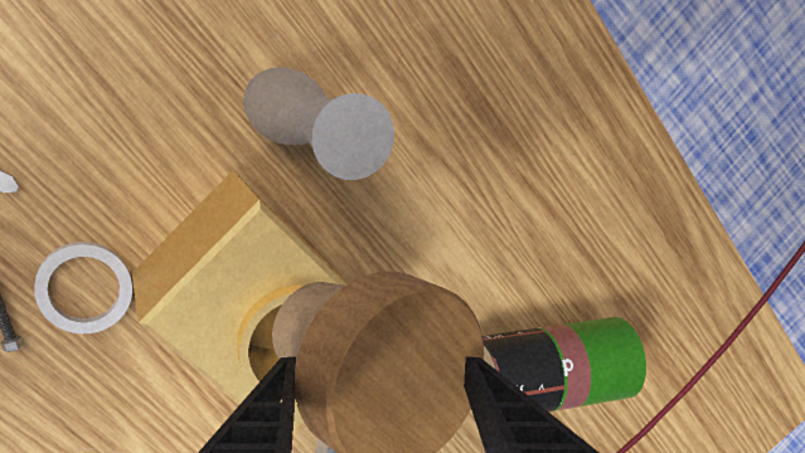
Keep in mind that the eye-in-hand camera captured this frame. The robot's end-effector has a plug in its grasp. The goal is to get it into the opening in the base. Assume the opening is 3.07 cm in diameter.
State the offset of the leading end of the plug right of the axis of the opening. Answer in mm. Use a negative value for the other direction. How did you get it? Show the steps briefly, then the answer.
Leading end at (313, 327), opening at (299, 348)
Gap along the axis ≈ 34.2 mm
Pushed straight in, it lands at (284, 285)
Its miss has a component of 14.5 px left
Scale that way ≈ 3.36 px/mm
Offset = 14.5 / 3.36 = 4.3 mm
Answer: -4.3
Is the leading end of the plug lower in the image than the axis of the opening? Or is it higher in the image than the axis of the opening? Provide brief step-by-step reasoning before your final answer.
Leading end at (313, 327), opening at (299, 348)
Gap along the axis ≈ 34.2 mm
Pushed straight in, it lands at (284, 285)
Its miss has a component of 64.5 px up in the image
Scale that way ≈ 3.21 px/mm
Offset = 64.5 / 3.21 = 20.1 mm
Answer: Higher
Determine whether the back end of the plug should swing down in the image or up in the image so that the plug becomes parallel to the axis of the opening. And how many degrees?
Down, 1°
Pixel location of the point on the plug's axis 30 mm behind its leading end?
(386, 368)
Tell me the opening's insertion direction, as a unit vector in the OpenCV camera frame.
[-0.26, -0.31, 0.91]
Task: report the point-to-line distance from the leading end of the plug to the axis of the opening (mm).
20.5 mm
